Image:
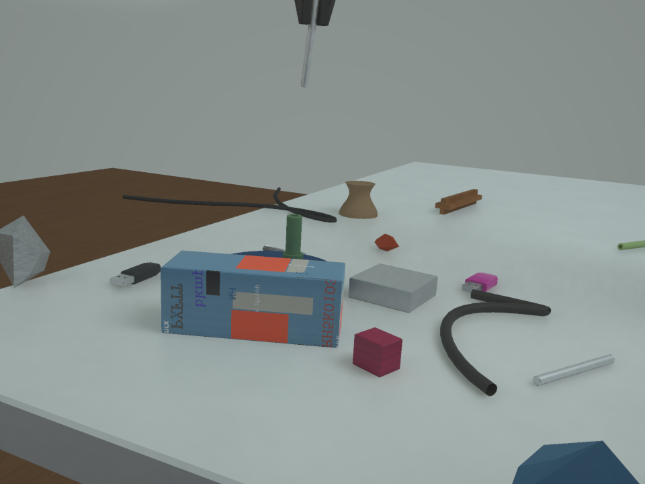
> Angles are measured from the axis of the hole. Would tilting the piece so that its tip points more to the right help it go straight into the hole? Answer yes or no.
yes
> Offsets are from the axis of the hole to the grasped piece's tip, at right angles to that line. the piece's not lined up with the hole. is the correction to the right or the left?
to the left
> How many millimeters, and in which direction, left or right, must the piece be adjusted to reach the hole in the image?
3.0 mm, left
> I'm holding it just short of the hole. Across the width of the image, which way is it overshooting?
To the right.
